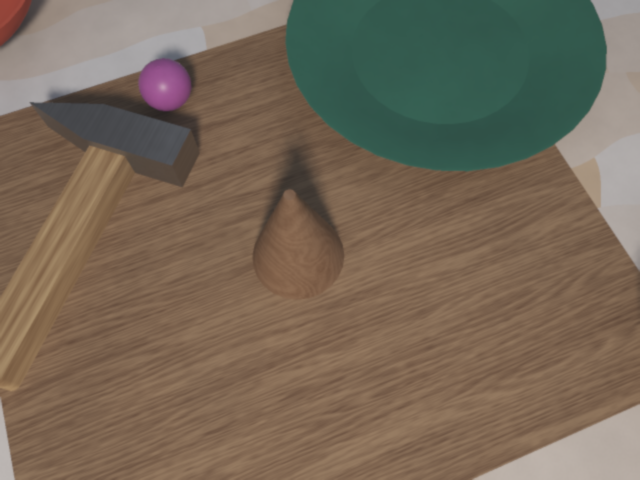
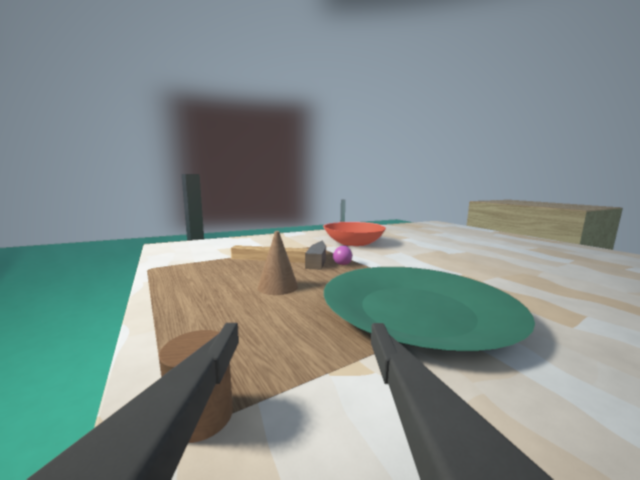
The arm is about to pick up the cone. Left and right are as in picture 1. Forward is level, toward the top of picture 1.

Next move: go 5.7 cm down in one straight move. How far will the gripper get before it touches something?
All the way
